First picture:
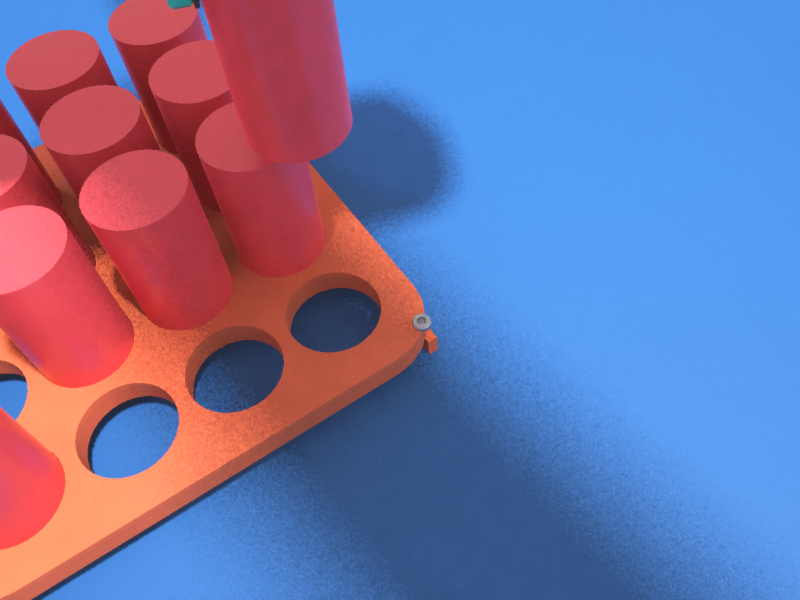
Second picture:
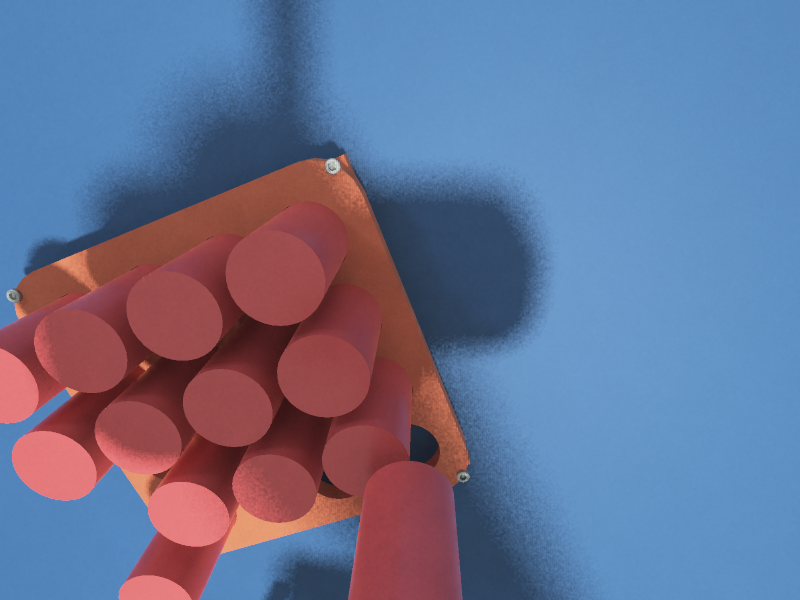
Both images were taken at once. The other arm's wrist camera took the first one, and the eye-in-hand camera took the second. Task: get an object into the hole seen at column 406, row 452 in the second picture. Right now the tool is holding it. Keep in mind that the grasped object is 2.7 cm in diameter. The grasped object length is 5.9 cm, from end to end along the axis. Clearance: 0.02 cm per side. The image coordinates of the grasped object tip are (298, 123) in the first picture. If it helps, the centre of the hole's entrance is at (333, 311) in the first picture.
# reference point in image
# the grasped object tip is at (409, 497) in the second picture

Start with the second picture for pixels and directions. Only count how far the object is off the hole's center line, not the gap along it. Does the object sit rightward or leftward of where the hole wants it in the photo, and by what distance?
Rightward, 1.5 mm

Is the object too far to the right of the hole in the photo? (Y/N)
Y

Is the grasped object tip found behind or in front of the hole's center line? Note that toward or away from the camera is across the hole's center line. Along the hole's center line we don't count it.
in front

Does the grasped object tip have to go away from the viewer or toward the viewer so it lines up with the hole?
away

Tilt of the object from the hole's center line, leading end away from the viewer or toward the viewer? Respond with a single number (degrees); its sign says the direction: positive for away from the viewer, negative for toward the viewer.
0

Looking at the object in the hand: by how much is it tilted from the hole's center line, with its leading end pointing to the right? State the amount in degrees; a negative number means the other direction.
0
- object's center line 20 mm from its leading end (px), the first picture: (282, 56)
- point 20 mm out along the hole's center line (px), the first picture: (322, 269)
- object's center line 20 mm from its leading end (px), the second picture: (407, 552)
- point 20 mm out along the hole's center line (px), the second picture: (405, 486)
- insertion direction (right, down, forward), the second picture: [0.04, -0.35, 0.94]
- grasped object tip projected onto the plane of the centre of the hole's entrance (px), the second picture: (412, 405)
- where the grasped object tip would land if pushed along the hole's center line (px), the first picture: (328, 250)
